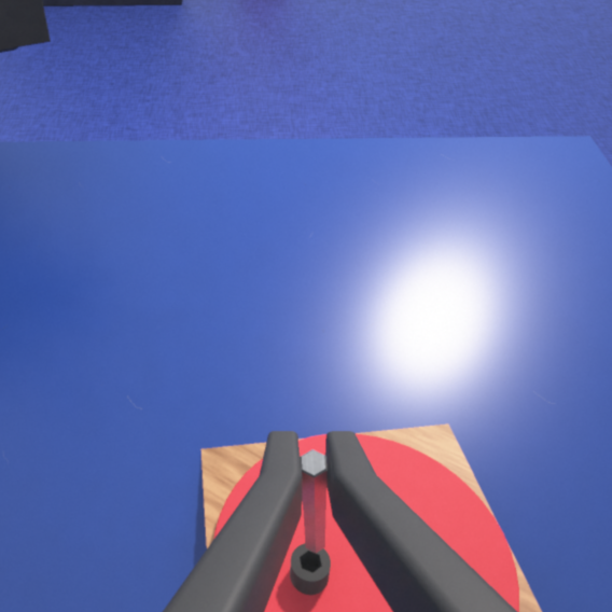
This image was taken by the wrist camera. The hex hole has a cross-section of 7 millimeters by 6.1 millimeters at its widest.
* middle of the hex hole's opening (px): (310, 561)
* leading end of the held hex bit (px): (314, 542)
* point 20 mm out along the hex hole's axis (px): (314, 524)
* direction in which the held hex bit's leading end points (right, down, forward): [0.10, 0.61, 0.79]

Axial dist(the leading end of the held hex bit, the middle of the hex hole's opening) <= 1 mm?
no
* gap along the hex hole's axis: 11.3 mm
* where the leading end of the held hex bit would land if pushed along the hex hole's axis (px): (312, 562)
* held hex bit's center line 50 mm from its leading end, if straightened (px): (326, 426)

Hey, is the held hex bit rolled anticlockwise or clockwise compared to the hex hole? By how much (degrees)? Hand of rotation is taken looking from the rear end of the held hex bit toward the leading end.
clockwise, 7°

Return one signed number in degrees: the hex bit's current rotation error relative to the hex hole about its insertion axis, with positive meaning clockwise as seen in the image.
7

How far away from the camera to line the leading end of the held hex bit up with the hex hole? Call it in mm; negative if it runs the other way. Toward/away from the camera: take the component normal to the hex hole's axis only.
0.1

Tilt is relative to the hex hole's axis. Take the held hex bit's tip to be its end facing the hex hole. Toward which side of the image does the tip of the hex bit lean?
Right

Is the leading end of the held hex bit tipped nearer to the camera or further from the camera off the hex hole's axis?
further

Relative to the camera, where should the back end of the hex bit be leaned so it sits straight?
Away from the camera
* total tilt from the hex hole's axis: 13°
